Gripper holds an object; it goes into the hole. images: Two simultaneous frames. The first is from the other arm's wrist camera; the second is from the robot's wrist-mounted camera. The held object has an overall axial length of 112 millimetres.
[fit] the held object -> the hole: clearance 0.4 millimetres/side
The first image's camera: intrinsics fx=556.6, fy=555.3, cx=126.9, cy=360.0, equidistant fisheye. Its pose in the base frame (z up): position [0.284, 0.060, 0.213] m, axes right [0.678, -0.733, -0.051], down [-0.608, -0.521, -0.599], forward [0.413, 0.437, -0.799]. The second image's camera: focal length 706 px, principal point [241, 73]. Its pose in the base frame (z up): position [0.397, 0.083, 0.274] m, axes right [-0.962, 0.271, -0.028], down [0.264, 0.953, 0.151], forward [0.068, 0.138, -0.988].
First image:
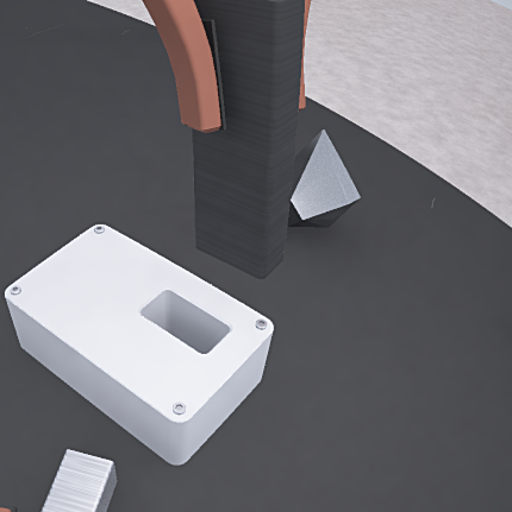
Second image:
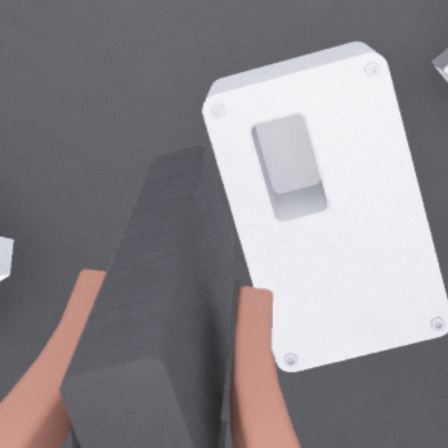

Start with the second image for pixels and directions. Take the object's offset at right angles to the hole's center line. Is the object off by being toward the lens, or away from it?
Away from the lens, 8.6 mm.

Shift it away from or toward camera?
Toward

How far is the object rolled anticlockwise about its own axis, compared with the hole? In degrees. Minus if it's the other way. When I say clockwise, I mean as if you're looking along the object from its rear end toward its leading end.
1

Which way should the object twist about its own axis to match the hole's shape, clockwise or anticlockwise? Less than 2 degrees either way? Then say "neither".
neither

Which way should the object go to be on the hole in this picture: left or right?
right

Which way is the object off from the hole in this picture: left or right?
left

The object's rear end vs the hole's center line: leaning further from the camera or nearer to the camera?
Further

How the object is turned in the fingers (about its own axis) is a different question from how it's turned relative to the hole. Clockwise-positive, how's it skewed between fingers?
-22°

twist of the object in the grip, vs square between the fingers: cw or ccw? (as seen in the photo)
ccw

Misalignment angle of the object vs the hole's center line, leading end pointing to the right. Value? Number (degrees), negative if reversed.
-1

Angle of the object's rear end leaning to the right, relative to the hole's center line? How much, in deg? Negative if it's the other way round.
1
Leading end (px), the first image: [239, 252]
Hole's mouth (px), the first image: [185, 318]
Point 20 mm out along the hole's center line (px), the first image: [186, 285]
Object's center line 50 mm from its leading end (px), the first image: [243, 150]
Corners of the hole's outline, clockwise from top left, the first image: [137, 311], [166, 286], [233, 327], [205, 355]
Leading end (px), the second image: [192, 201]
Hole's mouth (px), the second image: [289, 169]
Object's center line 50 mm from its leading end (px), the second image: [177, 277]
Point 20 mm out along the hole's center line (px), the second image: [292, 187]
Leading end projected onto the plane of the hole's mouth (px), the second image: [197, 185]
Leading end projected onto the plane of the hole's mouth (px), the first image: [235, 280]
